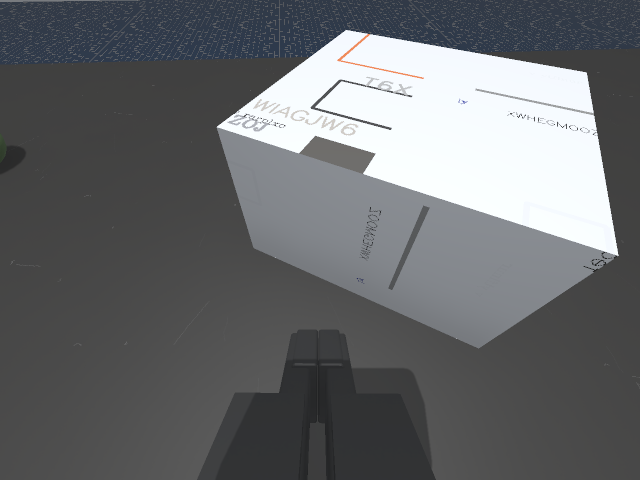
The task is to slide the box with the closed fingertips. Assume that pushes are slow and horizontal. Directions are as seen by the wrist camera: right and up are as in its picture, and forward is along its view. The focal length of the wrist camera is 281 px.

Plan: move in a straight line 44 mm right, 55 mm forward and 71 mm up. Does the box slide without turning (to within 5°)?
Yes
